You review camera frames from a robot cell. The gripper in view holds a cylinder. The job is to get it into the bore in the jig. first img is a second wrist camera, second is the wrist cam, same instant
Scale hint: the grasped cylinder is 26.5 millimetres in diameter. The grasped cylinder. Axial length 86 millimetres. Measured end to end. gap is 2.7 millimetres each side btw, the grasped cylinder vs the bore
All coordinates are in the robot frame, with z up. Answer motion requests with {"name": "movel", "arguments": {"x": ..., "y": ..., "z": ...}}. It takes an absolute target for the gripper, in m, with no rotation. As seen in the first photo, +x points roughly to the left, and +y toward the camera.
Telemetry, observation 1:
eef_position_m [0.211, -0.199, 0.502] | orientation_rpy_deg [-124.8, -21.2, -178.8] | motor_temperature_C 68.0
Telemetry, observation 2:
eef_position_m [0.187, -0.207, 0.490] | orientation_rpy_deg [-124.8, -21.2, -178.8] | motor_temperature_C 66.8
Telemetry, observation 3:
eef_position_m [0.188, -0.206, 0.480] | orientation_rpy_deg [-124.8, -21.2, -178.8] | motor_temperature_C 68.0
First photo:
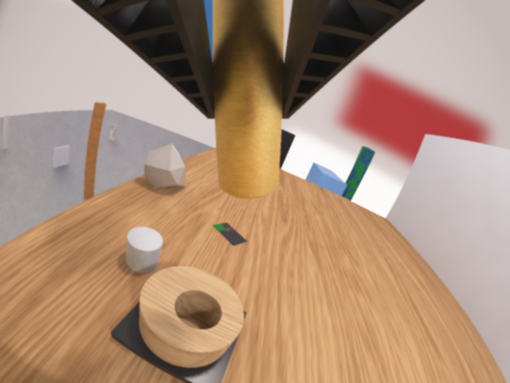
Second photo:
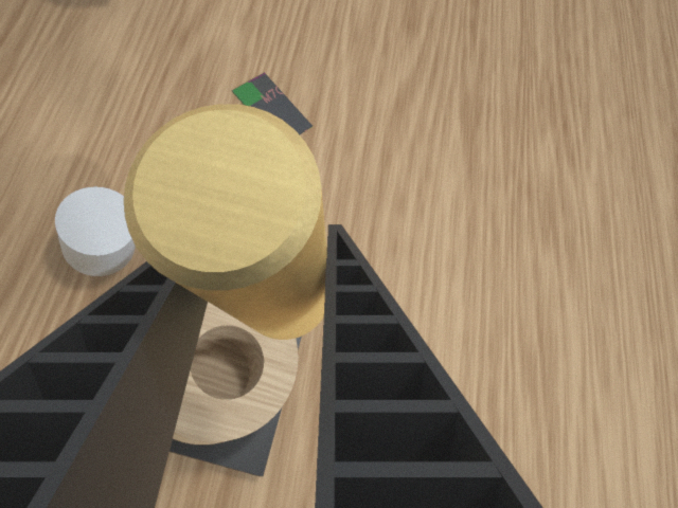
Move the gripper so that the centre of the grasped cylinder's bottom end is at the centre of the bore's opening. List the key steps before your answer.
Now at [0.188, -0.206, 0.480]
Move by [0.000, 0.004, -0.089]
x: 0.188 + 0.000 = 0.188
y: -0.206 + 0.004 = -0.202
z: 0.480 - 0.089 = 0.391
Answer: {"name": "movel", "arguments": {"x": 0.188, "y": -0.202, "z": 0.391}}
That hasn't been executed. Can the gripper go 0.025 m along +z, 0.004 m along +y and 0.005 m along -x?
{"name": "movel", "arguments": {"x": 0.183, "y": -0.202, "z": 0.505}}
